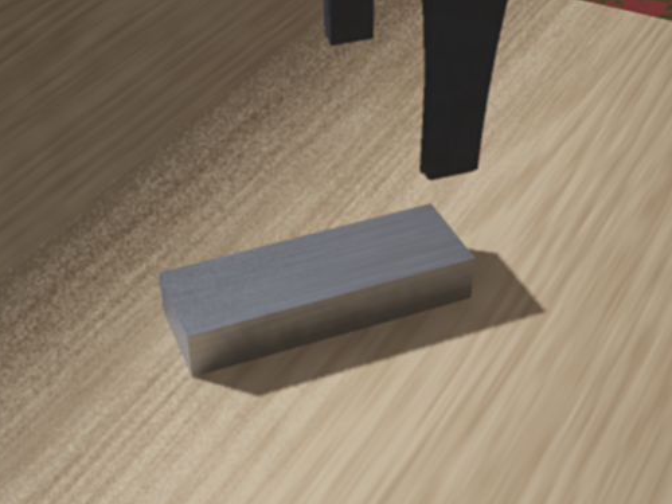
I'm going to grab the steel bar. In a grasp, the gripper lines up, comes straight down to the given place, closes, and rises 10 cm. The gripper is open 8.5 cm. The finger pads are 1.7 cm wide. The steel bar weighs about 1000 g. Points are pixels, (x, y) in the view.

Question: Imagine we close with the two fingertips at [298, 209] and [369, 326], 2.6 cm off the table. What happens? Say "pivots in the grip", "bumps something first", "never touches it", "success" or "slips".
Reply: never touches it
